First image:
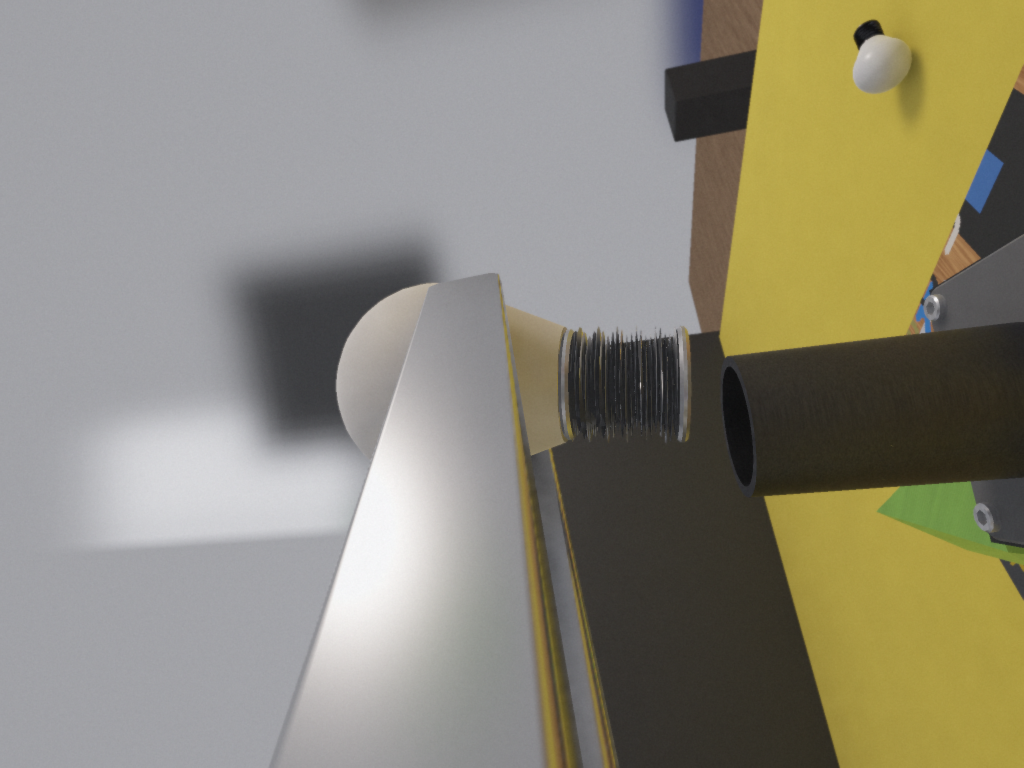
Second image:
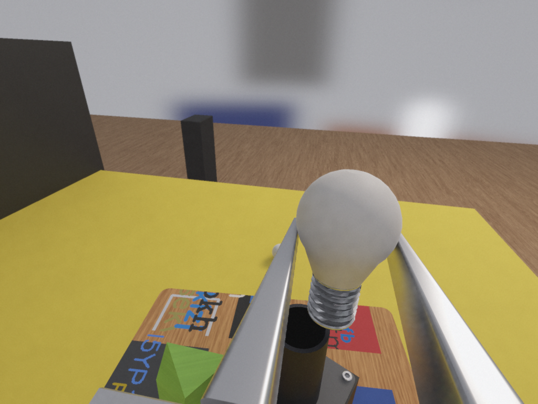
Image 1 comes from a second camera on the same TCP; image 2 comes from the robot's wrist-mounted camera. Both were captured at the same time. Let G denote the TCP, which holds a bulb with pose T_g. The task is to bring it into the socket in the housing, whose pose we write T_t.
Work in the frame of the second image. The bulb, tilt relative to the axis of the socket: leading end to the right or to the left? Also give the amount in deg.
Left, 0.8°
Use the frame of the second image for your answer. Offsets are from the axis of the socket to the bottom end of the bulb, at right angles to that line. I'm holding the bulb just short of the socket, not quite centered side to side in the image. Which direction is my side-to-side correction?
Leftward.
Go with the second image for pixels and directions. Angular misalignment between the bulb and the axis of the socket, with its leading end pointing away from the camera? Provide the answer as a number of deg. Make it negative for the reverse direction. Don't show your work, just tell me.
-7.0
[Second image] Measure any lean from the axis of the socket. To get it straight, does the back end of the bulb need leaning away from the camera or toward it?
Toward the camera
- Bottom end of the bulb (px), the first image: [686, 384]
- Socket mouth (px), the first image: [736, 425]
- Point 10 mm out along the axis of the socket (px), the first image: [691, 430]
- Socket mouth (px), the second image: [300, 326]
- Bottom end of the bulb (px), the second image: [330, 313]
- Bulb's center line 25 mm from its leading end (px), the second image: [337, 274]
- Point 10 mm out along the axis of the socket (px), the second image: [302, 313]
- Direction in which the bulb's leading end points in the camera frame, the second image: [-0.07, 0.94, 0.35]
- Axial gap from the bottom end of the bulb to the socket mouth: 11.1 mm
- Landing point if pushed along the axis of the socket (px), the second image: [328, 327]
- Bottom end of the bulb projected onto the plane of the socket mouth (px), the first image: [741, 378]
